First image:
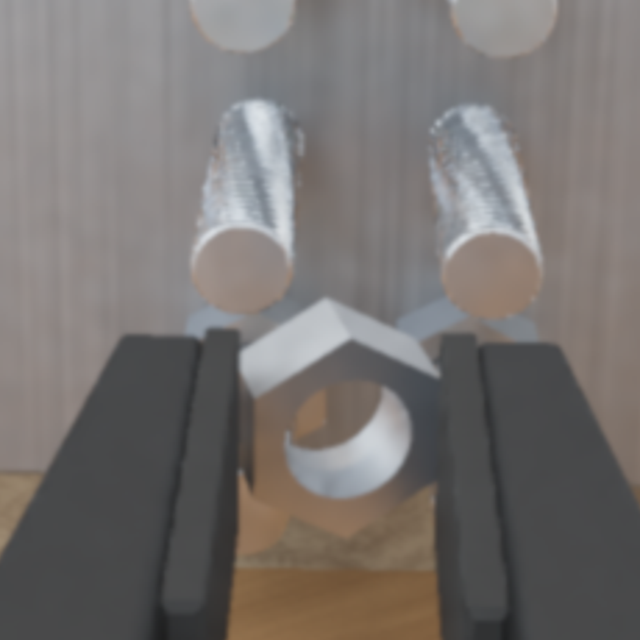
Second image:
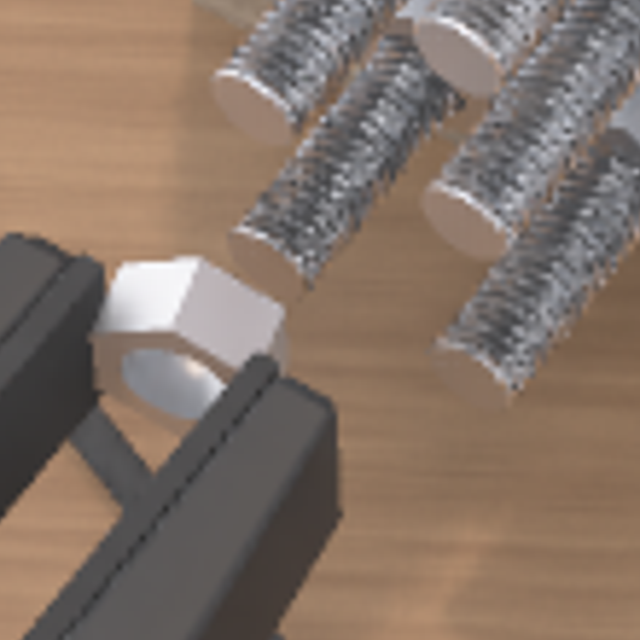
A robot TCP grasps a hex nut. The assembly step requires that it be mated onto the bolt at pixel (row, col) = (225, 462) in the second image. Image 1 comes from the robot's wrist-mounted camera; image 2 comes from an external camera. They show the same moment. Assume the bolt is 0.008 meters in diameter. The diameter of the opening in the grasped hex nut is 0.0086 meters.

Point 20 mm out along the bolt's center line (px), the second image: x=310, y=416
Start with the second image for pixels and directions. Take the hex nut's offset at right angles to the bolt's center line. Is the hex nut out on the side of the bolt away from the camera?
Yes
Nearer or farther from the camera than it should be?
farther
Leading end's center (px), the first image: x=323, y=394
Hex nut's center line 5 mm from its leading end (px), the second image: x=183, y=365
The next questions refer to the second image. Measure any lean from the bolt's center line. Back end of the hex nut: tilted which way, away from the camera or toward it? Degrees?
Toward the camera, 7°
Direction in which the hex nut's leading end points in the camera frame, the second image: [0.33, -0.81, 0.48]
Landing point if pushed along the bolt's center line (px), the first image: x=327, y=299
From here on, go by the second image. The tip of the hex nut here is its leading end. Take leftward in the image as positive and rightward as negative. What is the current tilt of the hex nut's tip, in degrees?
14°
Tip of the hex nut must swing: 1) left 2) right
2
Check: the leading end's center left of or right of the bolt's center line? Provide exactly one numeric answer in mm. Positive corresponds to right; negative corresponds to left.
-11
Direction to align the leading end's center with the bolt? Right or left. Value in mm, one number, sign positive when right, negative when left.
11
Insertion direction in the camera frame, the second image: [0.57, -0.72, 0.40]
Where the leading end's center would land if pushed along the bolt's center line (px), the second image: x=324, y=167
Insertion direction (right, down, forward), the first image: [0.01, -0.30, 0.95]
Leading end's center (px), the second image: x=206, y=311
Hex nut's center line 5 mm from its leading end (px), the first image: x=341, y=427
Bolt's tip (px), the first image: x=492, y=275
